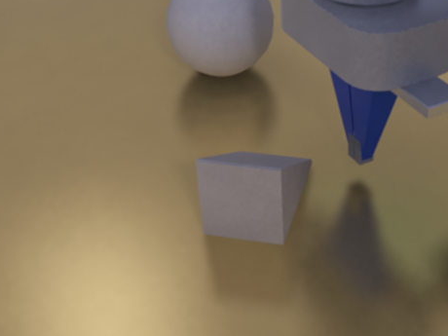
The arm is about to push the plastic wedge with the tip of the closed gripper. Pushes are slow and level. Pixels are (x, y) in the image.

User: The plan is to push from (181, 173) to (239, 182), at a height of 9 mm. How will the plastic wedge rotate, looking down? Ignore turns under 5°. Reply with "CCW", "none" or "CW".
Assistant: CW
